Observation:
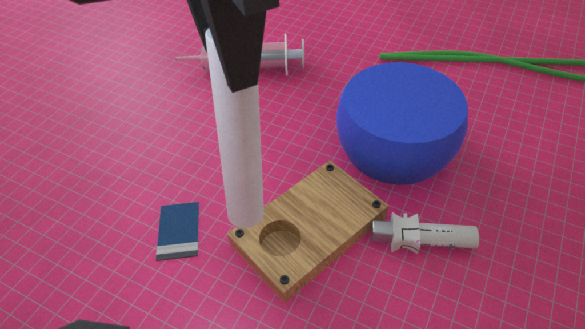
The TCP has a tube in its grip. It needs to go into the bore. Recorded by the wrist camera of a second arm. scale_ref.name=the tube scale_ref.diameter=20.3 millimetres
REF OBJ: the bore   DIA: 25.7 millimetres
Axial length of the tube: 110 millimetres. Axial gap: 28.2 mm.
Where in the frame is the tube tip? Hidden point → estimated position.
[245, 213]
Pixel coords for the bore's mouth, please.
[279, 237]
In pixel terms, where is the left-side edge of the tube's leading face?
[227, 215]
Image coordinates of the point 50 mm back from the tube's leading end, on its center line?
[240, 146]
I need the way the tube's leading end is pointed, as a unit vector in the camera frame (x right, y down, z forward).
[-0.01, 0.73, 0.68]
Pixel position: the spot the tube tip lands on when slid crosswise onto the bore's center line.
[277, 210]
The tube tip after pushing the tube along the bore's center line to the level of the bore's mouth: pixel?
[250, 240]
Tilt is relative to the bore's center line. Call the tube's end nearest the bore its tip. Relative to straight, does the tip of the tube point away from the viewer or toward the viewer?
toward
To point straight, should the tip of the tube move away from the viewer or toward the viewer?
away
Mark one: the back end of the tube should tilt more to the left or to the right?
left
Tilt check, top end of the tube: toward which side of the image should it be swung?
Left
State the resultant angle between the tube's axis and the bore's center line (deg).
6°
